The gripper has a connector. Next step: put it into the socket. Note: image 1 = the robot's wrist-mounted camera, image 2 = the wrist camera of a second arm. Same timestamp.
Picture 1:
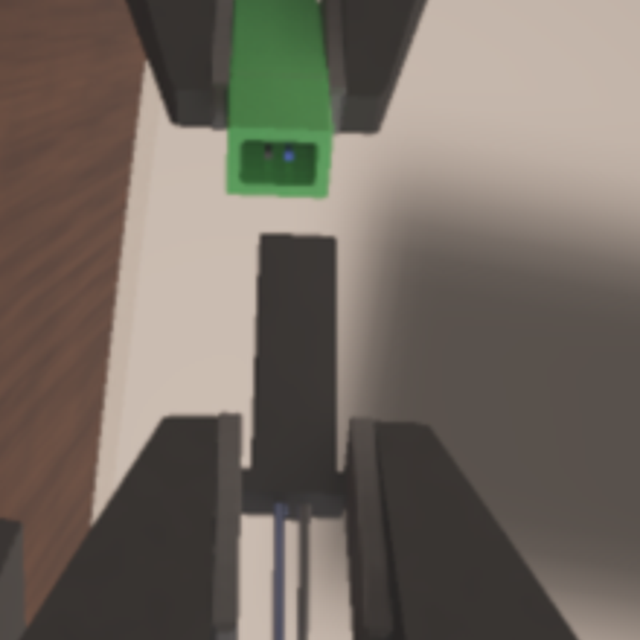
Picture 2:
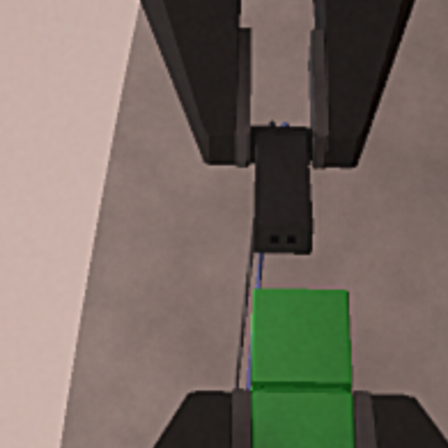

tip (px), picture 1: (296, 246)
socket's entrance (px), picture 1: (278, 163)
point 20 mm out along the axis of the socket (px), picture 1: (281, 283)
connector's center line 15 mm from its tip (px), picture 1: (294, 391)
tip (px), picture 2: (282, 239)
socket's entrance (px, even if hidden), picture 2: (299, 308)
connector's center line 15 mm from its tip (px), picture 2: (281, 178)
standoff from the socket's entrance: 11.1 mm
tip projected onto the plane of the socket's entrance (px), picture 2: (283, 319)
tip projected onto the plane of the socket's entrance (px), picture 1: (294, 183)

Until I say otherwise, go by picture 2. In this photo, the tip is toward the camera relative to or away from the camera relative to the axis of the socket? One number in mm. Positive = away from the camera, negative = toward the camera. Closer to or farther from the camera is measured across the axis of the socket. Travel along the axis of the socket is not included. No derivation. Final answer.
2.1

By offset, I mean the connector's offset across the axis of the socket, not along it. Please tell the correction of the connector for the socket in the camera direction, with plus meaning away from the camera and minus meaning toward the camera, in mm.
-2.1 mm

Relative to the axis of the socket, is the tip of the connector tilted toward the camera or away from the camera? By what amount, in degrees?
20 degrees toward

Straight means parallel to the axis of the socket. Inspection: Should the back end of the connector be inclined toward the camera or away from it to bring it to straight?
The back end should be inclined 20° toward the camera.

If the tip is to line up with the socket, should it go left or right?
right

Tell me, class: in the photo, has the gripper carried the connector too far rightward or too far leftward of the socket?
It has carried it too far leftward.

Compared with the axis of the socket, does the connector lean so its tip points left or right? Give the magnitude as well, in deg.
0 degrees
